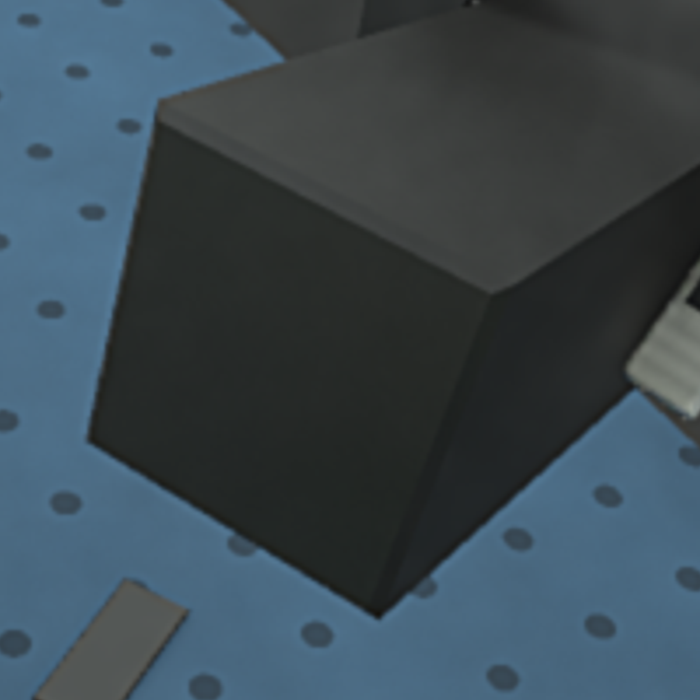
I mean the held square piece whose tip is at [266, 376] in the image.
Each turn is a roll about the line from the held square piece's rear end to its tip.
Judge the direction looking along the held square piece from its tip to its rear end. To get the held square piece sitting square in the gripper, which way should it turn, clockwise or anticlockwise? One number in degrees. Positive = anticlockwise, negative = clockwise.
-6
